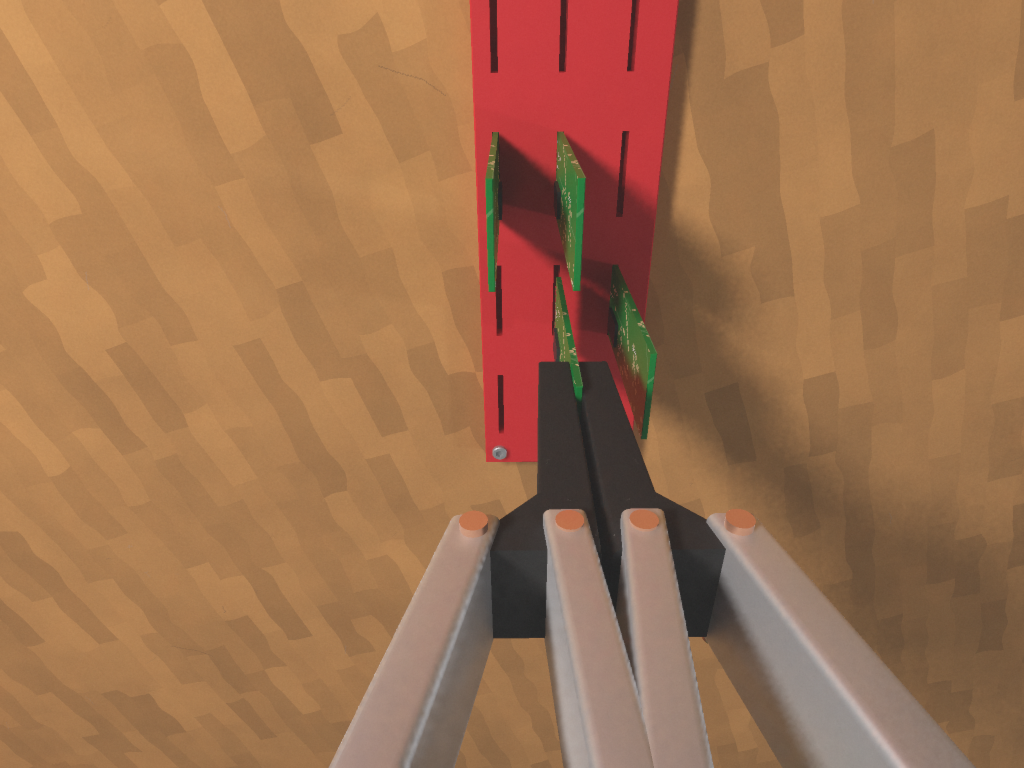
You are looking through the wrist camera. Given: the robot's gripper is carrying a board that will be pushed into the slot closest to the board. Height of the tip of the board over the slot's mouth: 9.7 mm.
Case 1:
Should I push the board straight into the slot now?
Yes. It's lined up and straight, so push it straight in.
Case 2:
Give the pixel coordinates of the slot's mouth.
(555, 301)
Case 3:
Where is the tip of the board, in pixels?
(557, 313)
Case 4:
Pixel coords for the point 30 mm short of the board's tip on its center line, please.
(564, 355)
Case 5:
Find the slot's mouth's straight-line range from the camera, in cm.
21.4 cm
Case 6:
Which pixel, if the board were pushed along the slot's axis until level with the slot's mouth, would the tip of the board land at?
(555, 301)
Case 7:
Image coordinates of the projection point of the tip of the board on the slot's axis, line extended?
(557, 312)
